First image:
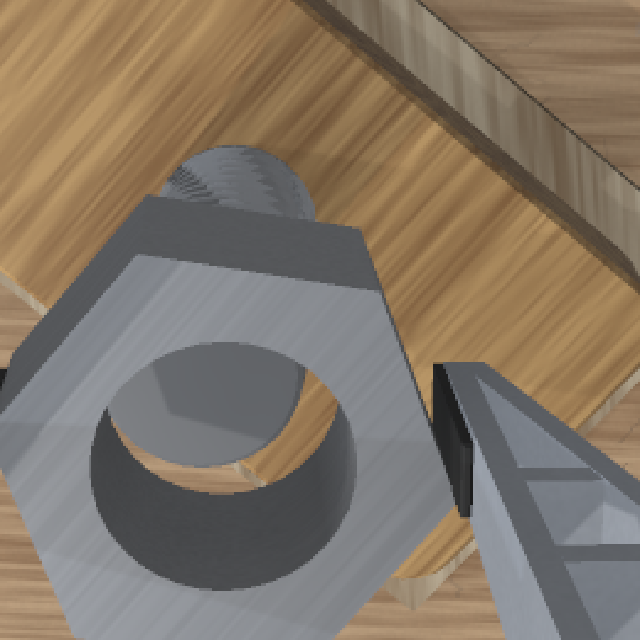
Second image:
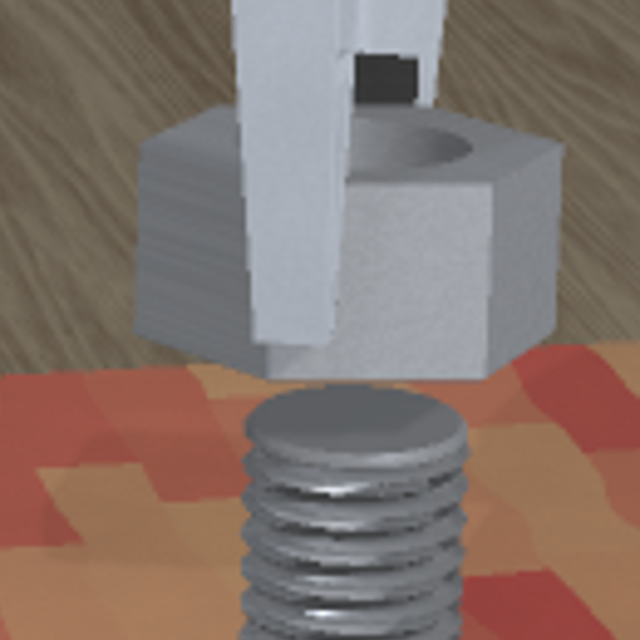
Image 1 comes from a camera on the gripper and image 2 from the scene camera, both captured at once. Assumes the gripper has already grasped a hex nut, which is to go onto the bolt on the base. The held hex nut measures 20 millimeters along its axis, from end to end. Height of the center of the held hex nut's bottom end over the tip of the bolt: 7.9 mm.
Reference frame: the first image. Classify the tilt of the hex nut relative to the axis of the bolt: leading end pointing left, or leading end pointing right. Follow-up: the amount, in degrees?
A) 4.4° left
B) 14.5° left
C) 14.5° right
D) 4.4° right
A
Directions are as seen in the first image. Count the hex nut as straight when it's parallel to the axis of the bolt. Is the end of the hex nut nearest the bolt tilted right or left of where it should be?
left
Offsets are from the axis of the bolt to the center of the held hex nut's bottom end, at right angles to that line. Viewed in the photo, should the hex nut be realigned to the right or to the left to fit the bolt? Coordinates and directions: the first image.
Left
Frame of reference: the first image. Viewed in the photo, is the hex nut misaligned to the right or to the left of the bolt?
Right
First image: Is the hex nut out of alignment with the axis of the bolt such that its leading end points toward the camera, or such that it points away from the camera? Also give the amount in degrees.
Away, 1.4°
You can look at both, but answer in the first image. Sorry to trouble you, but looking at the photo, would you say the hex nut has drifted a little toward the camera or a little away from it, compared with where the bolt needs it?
toward
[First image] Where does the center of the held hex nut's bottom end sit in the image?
[222, 384]
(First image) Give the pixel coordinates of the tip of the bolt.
[199, 373]
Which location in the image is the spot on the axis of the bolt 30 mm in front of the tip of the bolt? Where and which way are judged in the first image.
[169, 498]
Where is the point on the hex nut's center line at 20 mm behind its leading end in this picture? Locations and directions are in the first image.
[223, 466]
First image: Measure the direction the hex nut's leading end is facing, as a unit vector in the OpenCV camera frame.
[-0.03, -0.21, 0.98]
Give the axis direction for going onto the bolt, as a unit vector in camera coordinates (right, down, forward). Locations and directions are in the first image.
[0.05, -0.22, 0.98]
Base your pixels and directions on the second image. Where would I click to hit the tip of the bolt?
[357, 418]
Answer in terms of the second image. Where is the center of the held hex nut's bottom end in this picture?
[345, 335]
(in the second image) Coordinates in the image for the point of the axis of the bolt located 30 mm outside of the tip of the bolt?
[365, 141]
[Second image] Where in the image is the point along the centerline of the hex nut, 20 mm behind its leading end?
[352, 146]
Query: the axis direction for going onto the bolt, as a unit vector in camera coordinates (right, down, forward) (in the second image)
[-0.03, 0.97, 0.25]
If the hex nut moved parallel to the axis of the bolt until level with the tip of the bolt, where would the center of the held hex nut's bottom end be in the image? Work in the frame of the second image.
[343, 407]
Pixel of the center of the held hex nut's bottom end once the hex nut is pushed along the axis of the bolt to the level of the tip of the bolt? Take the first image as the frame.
[228, 356]
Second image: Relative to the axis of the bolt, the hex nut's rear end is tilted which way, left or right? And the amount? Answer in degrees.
Right, 0.4°
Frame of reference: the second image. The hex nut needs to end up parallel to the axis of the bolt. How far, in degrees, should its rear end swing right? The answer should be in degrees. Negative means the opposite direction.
-0.4
